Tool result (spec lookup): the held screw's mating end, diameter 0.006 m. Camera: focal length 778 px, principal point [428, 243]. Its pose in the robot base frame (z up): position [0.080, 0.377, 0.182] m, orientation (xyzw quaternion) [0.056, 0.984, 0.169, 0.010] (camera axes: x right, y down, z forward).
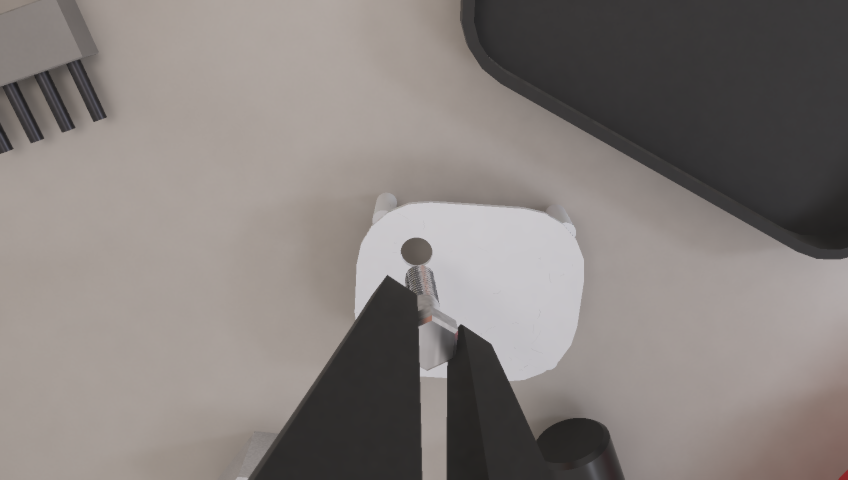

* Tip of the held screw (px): [419, 277]
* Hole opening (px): [416, 252]
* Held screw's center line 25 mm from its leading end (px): [428, 338]
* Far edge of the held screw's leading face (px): [418, 290]
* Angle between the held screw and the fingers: 5 degrees
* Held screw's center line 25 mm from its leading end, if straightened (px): [417, 332]
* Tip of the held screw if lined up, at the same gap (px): [415, 288]
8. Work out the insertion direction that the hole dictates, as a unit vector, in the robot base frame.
[0.00, 0.00, -1.00]
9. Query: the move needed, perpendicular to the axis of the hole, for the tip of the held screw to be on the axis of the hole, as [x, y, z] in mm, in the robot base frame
[1.2, 2.2, 0.0]
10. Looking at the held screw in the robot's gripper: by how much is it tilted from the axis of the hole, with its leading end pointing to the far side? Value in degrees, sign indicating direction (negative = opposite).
-3
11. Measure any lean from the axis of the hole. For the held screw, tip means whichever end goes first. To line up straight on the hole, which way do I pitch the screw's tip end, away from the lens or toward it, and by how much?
Away from the lens, 3°
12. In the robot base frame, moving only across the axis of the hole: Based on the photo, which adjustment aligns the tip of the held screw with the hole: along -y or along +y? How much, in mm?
+y, 2.2 mm
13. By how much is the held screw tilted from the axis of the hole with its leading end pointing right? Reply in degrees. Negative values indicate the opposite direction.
-4
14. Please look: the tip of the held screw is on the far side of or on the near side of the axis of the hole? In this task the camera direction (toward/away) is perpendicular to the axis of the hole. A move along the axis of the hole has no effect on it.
Near side
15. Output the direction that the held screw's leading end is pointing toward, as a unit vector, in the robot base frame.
[0.07, -0.06, -1.00]
